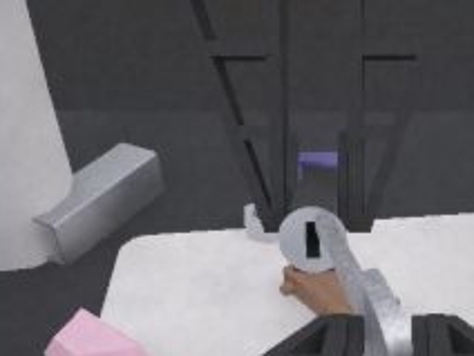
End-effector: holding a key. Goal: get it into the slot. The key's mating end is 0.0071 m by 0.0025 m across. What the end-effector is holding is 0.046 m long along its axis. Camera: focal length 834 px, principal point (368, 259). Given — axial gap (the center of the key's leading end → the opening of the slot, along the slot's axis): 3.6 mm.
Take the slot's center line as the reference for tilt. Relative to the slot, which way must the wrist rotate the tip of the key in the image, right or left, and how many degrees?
Right, 21.4 degrees

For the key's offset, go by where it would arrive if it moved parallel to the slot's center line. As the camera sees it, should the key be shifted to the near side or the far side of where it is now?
the far side

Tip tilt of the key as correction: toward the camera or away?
As correction, the tip should be tilted 6.6° away from the camera.

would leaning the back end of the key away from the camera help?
no

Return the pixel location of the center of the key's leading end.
(321, 221)

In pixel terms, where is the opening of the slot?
(312, 240)

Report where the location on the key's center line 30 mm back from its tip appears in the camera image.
(371, 318)

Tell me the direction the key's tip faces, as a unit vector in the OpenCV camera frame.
[-0.30, -0.53, 0.79]

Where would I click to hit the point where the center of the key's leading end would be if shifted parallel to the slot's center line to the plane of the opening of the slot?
(323, 215)
